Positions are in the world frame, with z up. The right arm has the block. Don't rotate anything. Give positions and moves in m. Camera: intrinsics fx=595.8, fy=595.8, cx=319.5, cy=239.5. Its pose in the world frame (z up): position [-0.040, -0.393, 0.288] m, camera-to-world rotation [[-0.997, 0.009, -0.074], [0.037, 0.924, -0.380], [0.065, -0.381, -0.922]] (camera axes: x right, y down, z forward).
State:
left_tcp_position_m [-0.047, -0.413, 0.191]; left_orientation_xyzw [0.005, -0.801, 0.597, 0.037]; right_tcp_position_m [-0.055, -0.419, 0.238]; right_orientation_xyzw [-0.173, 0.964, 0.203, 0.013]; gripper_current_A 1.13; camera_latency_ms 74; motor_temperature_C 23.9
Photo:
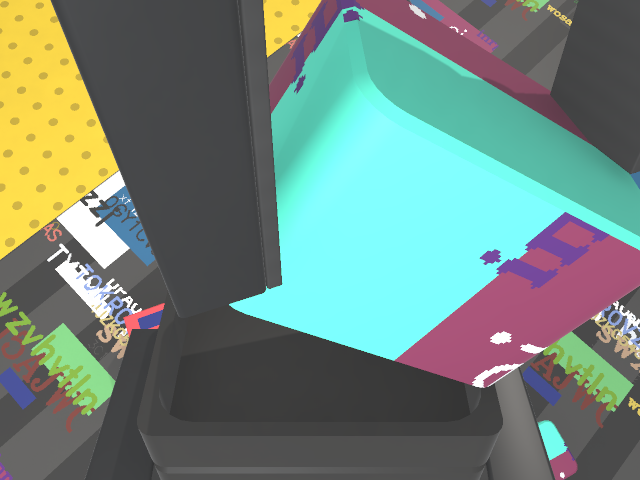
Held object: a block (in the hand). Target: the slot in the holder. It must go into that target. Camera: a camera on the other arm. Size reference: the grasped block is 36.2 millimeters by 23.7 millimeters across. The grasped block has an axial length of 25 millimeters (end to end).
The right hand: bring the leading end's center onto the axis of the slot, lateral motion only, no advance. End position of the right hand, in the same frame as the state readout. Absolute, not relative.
[-0.051, -0.419, 0.238]
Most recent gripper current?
1.13 A
